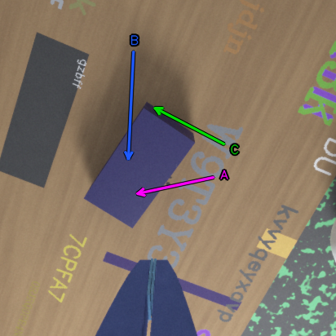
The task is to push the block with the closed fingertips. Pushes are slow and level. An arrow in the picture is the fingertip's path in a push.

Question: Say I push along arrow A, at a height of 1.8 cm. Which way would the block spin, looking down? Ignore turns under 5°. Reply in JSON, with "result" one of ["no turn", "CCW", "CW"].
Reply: {"result": "CW"}
